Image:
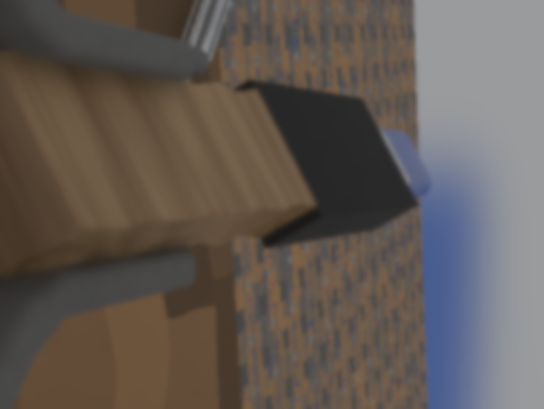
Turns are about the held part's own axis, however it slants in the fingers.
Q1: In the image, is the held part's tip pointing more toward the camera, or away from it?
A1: Away
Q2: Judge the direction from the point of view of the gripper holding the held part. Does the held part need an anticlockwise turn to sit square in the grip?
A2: No
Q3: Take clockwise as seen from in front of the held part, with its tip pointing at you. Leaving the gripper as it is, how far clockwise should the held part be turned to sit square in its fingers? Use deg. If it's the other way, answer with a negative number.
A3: -29
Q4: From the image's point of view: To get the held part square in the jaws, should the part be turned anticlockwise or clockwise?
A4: Clockwise
